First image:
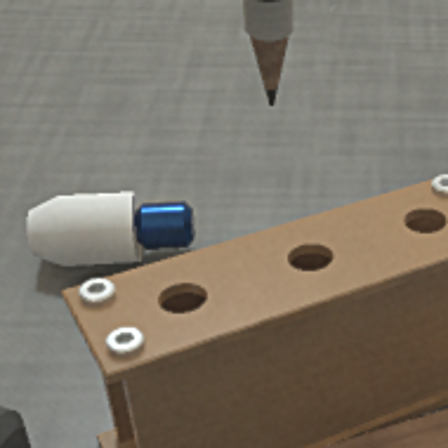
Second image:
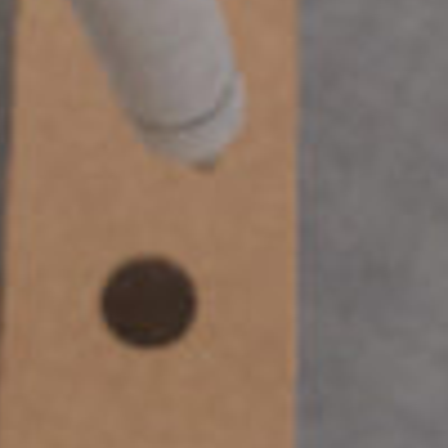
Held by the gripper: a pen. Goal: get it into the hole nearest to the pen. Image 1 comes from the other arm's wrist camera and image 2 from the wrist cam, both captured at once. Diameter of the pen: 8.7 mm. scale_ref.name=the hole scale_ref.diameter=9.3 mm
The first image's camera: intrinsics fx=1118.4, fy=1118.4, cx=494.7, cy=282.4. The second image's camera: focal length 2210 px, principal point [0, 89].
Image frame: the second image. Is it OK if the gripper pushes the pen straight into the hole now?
Not yet. Swing the pen's tail end 7 degrees right, pivoting on its bottom. Move the pen 5.4 mm left and 3.3 mm toward the bottom of the picture. Then push it straight in.
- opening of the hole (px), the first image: [310, 257]
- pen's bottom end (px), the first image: [271, 104]
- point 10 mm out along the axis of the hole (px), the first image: [307, 217]
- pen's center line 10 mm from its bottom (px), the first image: [270, 58]
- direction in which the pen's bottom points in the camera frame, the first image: [-0.11, 0.71, 0.70]
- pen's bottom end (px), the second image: [209, 168]
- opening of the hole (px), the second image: [148, 301]
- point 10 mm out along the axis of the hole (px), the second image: [146, 277]
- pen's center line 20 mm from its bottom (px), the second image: [179, 89]
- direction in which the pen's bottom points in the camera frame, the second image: [0.20, 0.31, 0.93]
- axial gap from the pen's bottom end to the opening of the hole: 33.7 mm
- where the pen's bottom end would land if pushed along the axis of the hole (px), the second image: [205, 266]
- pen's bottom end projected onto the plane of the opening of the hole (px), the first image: [283, 248]
